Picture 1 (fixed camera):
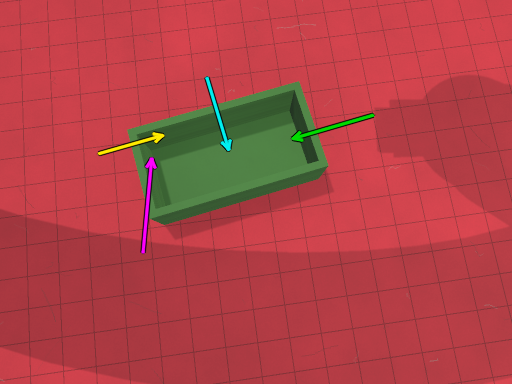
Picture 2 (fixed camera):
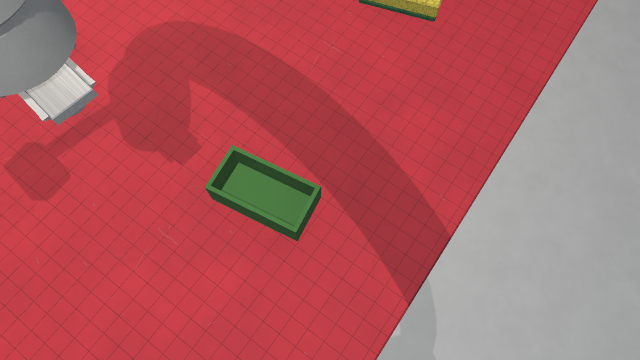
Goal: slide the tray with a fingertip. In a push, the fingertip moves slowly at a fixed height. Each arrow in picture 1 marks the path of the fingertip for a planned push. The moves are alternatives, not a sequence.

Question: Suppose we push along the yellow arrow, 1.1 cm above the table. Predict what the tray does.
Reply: It slides, and turns clockwise by about 20° (seen from above).

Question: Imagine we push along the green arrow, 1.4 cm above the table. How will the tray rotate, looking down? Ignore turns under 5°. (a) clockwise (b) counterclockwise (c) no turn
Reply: c
